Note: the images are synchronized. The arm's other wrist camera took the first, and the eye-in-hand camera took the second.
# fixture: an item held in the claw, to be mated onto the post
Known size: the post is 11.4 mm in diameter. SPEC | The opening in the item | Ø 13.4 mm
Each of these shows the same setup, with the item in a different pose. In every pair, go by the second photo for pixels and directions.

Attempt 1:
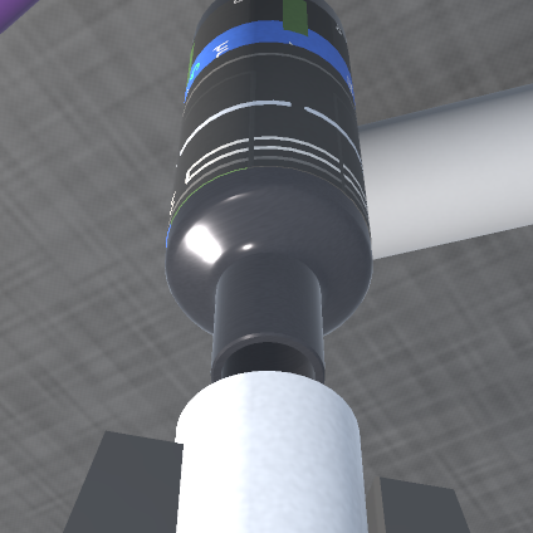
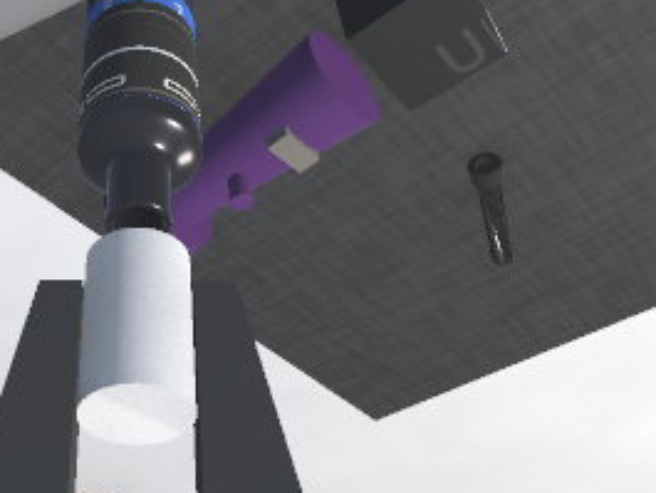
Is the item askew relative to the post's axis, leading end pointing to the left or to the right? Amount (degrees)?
0°
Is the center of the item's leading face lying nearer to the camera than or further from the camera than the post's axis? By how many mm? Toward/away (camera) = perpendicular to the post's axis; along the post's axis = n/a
0.0 mm
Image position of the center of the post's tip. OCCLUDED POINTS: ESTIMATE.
(138, 225)
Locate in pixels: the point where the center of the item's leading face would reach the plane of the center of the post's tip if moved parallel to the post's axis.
(138, 225)

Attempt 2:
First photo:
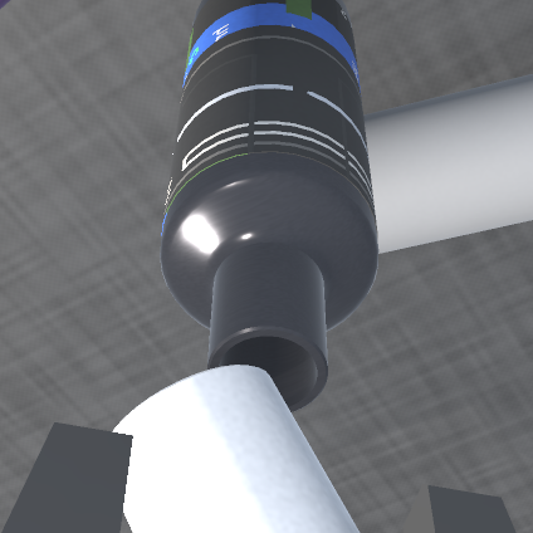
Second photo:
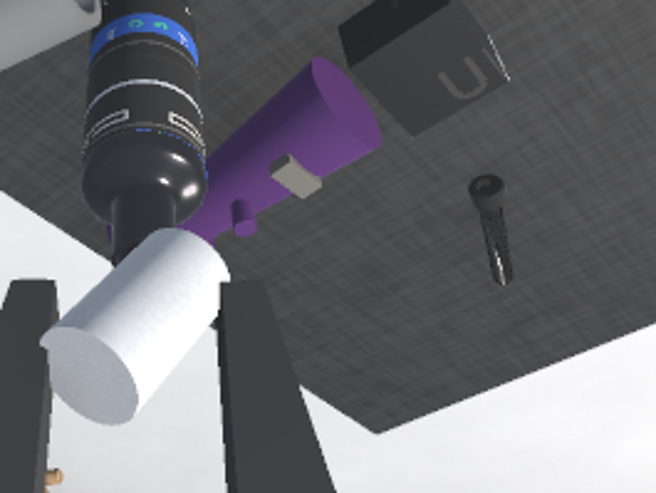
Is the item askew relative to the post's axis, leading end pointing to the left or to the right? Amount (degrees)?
31° right
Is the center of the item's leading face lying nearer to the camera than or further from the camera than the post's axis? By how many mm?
2.7 mm nearer
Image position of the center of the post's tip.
(144, 261)
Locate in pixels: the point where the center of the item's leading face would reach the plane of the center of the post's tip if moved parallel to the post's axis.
(184, 250)

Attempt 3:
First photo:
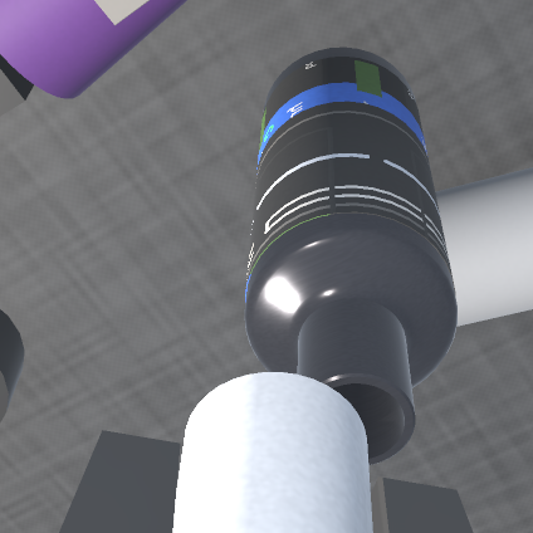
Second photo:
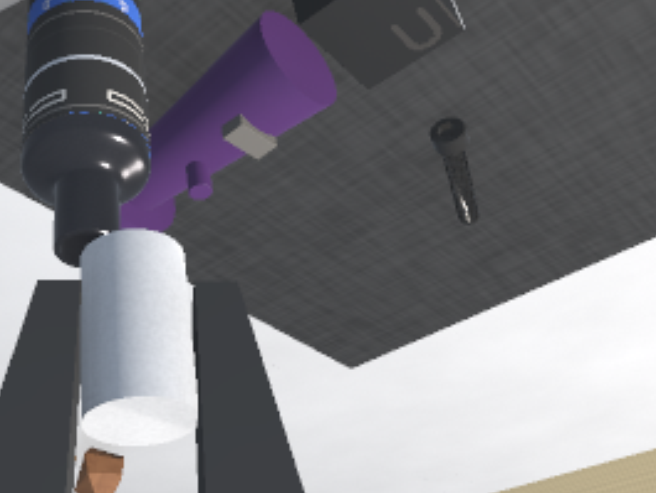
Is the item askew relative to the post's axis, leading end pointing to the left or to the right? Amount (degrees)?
0°
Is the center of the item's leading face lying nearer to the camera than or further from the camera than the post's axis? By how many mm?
1.8 mm nearer
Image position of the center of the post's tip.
(87, 250)
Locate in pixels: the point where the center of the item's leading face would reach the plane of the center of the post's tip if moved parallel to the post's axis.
(131, 242)

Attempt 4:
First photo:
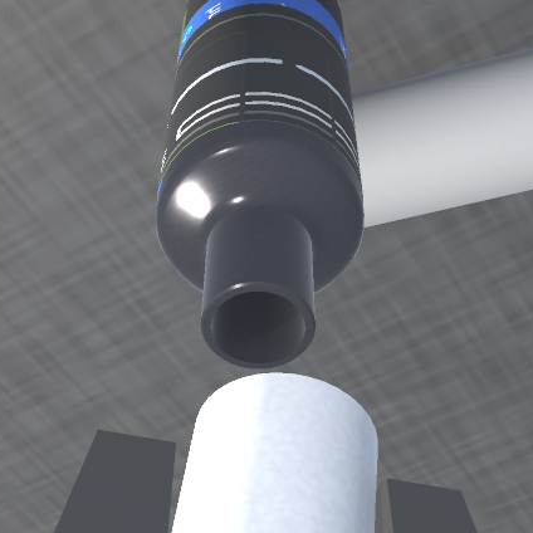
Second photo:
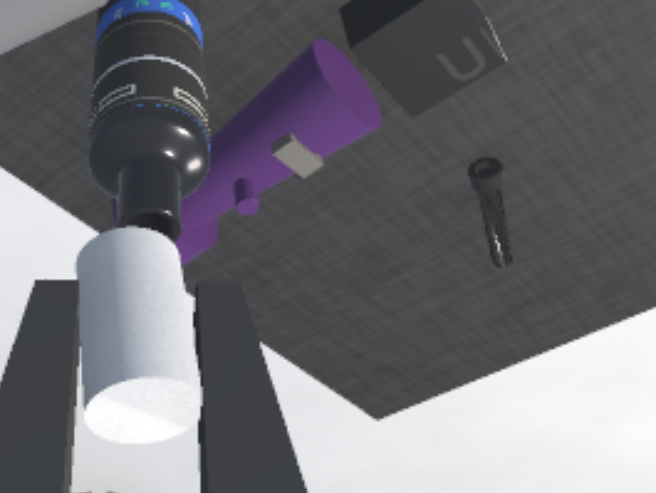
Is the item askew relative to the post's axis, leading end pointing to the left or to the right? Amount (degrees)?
6° left
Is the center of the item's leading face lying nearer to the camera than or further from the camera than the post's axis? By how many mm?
3.8 mm nearer
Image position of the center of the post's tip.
(149, 230)
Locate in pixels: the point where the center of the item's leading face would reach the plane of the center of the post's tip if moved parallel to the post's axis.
(128, 216)

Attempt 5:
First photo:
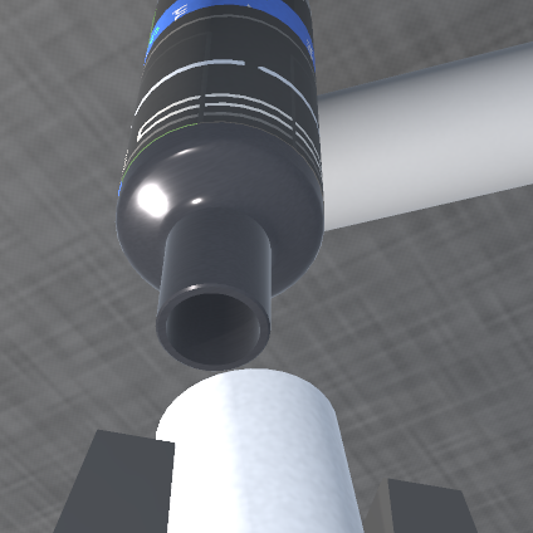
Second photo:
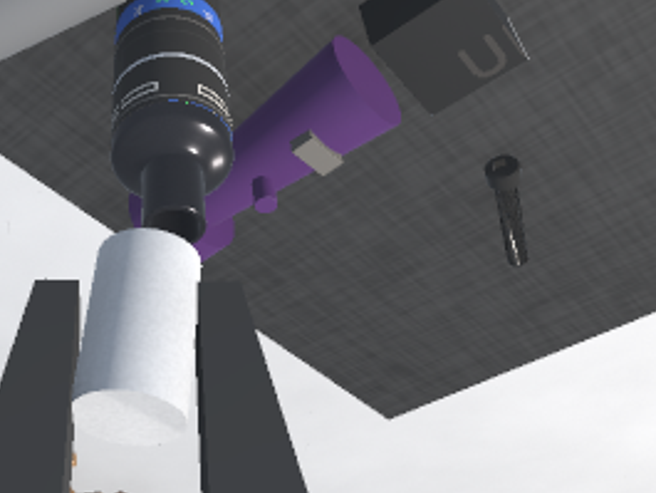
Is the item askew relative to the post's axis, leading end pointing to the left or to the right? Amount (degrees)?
6° right
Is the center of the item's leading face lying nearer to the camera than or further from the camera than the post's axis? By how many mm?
3.5 mm nearer
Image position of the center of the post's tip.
(174, 228)
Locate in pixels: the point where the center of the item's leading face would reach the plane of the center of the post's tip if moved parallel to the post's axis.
(149, 214)

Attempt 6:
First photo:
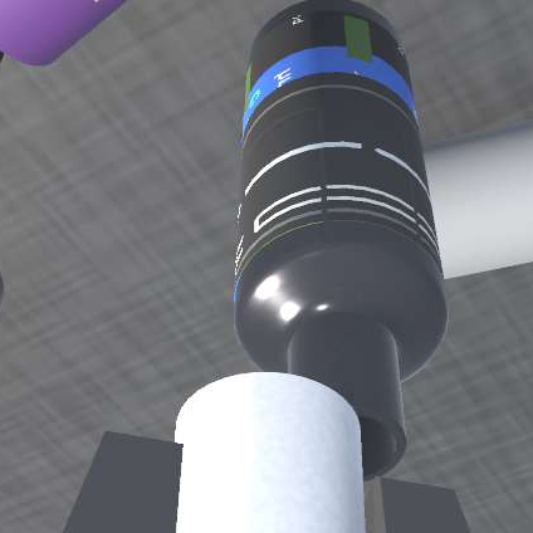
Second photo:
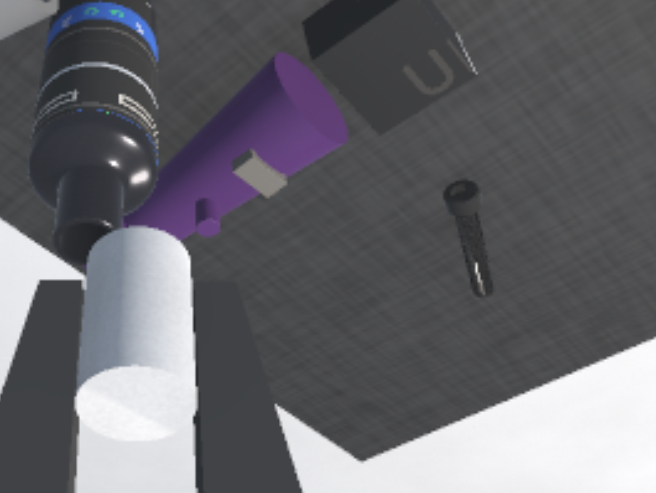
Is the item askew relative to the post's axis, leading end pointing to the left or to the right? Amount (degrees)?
0°
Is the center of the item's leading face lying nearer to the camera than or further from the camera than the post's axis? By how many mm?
2.5 mm further
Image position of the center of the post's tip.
(87, 243)
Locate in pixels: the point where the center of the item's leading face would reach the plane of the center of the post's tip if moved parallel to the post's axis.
(139, 255)
